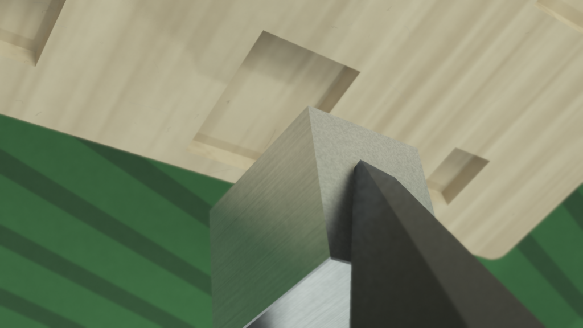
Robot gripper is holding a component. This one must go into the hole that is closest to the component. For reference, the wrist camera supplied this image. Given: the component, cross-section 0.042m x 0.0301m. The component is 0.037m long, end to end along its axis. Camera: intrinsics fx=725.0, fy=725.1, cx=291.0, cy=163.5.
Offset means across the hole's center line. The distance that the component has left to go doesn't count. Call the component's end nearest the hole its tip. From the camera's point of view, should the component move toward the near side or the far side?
Toward the far side.
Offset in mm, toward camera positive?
6 mm
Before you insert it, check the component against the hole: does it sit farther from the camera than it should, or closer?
Closer
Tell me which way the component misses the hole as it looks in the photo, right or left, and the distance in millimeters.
Right, 4 millimeters
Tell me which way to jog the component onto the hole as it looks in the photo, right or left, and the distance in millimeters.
Left, 4 millimeters
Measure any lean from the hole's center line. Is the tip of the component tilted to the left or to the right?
The tip is tilted to the right.
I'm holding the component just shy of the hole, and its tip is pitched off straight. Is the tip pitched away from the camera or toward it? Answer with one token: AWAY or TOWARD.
TOWARD
